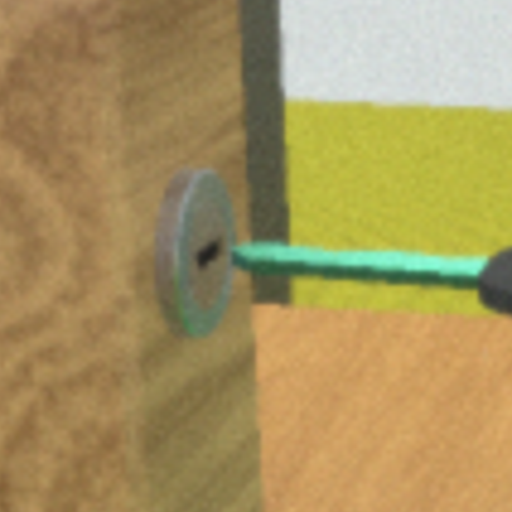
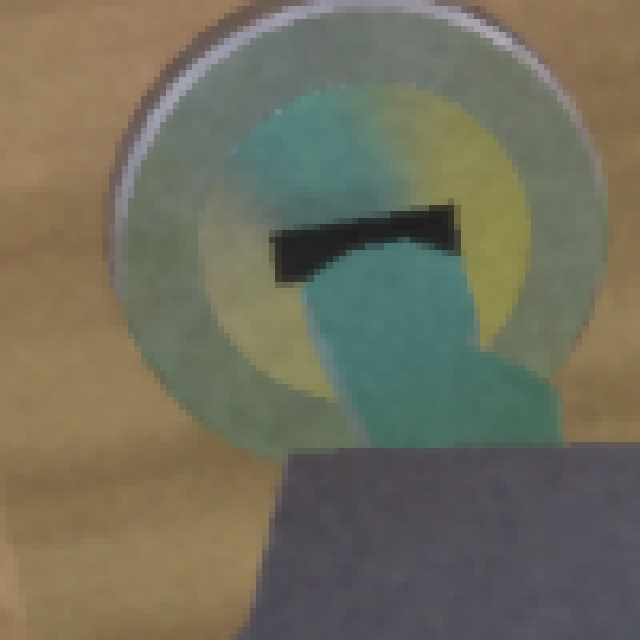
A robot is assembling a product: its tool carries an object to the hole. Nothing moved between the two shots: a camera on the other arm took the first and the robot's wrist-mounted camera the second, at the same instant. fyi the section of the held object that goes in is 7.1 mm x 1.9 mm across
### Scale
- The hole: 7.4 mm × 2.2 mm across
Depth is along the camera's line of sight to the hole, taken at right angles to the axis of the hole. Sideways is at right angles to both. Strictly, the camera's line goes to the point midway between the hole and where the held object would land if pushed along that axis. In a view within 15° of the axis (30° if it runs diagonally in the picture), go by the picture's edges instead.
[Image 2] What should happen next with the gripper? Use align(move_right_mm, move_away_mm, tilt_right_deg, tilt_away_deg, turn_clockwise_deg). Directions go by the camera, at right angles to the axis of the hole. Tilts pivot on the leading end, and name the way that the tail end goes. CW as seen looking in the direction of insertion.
align(-0.2, 0.0, 0, 0, 0)
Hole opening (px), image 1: (207, 254)
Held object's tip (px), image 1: (234, 255)
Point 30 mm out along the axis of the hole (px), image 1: (454, 272)
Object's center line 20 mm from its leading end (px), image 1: (398, 267)
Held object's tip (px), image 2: (383, 268)
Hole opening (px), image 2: (366, 243)
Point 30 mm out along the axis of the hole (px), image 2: (508, 524)
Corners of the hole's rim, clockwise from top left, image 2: (268, 233), (455, 201), (462, 254), (276, 286)
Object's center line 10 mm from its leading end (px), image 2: (427, 354)
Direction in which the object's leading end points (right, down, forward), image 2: [-0.25, -0.40, 0.88]
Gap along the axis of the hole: 3.2 mm
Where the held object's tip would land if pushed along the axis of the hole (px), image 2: (370, 242)
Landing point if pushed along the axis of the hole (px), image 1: (208, 253)
